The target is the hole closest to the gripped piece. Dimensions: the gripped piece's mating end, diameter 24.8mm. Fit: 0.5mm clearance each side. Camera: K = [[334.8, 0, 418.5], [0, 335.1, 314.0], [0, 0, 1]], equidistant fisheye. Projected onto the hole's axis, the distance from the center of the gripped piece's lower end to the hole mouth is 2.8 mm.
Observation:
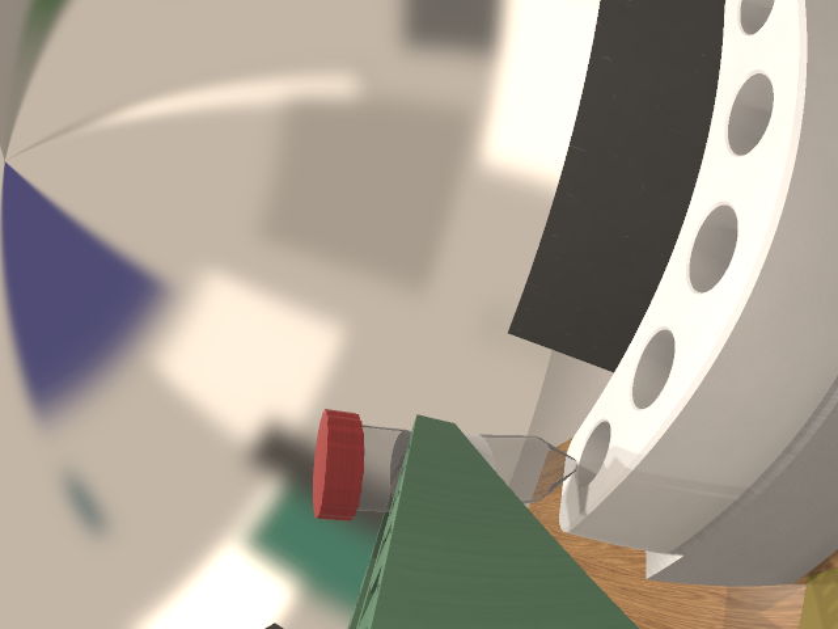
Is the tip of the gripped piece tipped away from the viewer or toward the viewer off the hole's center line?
away

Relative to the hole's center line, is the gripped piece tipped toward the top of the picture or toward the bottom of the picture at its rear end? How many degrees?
down, 15°

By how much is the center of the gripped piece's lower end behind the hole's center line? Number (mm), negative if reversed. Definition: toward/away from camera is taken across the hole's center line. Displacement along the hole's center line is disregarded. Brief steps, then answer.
Tip at (571, 465), hole at (592, 453)
Gap along the axis ≈ 2.8 mm
Pushed straight in, it lands at (577, 467)
Its miss has a component of 8.3 px away from the viewer
Scale that way ≈ 0.88 px/mm
Offset = 8.3 / 0.88 = 9.4 mm
=> +9.4
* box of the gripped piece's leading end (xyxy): [566, 457, 577, 473]
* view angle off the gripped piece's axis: 42°
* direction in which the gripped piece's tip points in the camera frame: [0.92, 0.20, 0.33]
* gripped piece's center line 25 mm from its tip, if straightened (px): (515, 446)
